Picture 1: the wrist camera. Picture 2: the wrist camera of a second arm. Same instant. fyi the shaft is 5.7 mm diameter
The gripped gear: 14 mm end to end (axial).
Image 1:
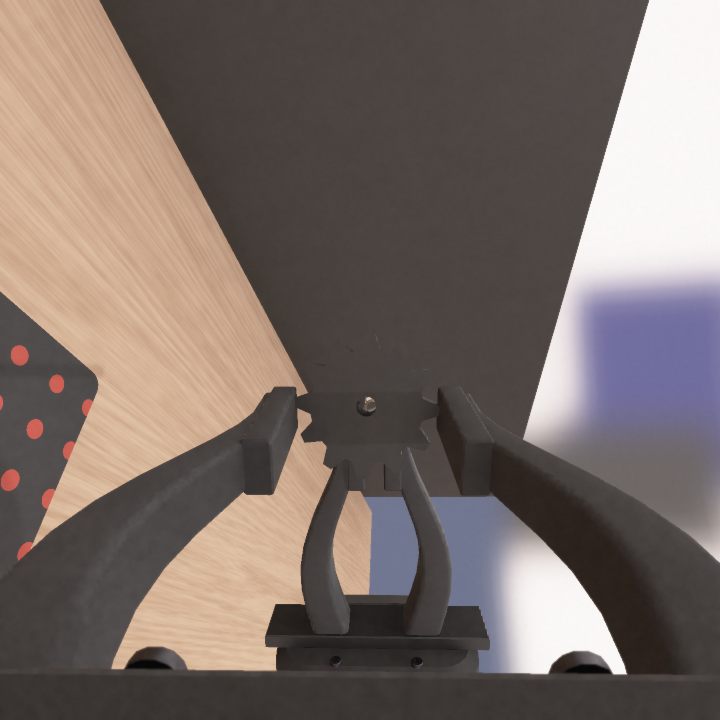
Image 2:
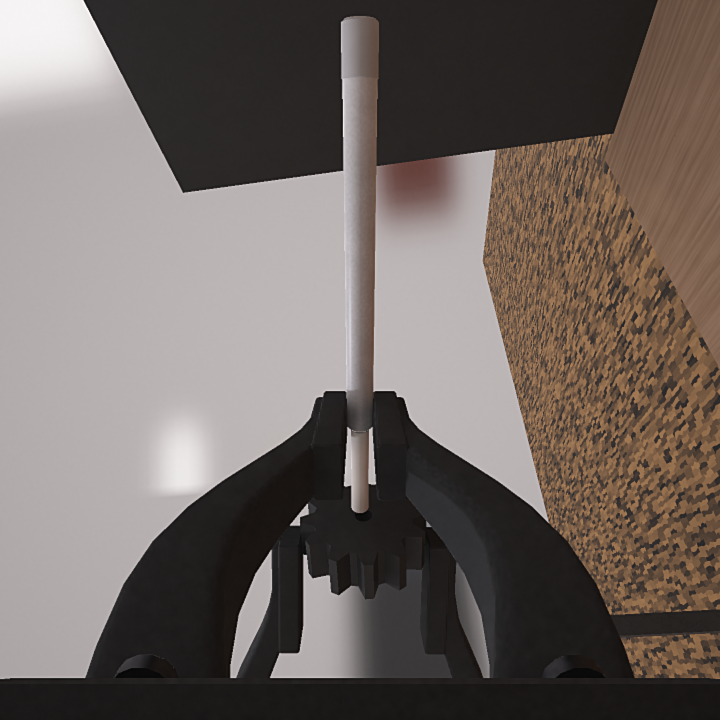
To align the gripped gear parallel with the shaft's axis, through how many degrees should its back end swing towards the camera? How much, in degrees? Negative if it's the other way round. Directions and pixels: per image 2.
-1.2

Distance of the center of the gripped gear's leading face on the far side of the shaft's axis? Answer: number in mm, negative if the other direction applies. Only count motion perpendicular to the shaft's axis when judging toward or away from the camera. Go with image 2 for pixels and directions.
2.1

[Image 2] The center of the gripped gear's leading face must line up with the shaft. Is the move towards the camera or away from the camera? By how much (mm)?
2.1 mm towards

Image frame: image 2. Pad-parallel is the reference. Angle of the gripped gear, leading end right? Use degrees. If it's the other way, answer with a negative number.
-3.4
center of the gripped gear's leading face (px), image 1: x=368, y=402
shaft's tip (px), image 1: x=372, y=407
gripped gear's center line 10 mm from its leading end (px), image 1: x=367, y=405
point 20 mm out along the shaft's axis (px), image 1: x=371, y=412
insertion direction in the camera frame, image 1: [0.04, 0.02, 1.00]
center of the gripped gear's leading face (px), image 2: x=363, y=515
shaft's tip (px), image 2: x=359, y=508
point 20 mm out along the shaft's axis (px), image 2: x=359, y=552
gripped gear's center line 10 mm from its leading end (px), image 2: x=364, y=537
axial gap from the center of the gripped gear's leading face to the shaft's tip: 4.7 mm
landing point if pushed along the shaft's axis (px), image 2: x=363, y=504
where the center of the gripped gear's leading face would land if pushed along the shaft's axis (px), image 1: x=369, y=401

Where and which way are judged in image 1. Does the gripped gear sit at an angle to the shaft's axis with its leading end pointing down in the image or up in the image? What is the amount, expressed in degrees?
1.2° up

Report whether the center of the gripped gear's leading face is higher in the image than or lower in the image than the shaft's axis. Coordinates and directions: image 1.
higher
